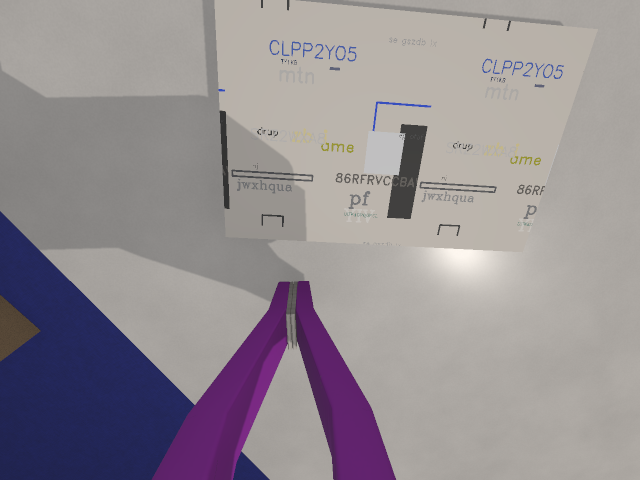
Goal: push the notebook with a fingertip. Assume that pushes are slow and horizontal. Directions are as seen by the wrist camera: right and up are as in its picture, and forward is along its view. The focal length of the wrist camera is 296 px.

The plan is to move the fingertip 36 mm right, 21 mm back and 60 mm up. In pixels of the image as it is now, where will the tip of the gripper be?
[372, 169]

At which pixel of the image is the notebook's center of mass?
[389, 142]

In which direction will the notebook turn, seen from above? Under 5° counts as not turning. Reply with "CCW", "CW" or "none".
none

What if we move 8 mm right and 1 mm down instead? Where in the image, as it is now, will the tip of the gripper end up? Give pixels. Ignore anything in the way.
[310, 298]
